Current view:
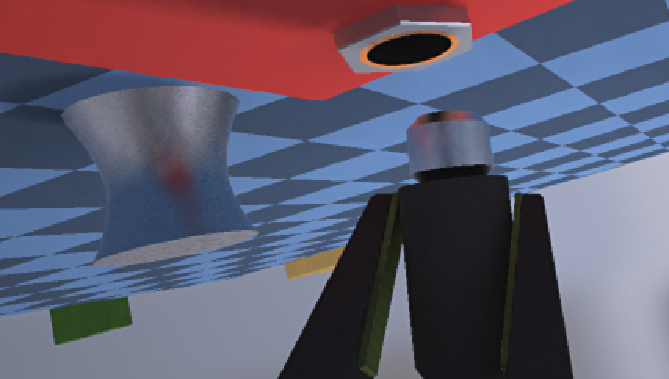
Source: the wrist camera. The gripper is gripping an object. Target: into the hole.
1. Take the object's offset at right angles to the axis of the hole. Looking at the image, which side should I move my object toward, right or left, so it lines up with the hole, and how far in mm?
Left, 4.1 mm
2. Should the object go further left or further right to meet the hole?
left
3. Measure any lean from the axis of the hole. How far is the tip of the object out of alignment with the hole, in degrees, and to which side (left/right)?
7 degrees, right
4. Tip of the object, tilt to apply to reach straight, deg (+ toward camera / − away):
-2°
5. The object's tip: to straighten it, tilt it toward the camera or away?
Away, by 2°.
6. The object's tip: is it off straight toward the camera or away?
Toward, by 2°.
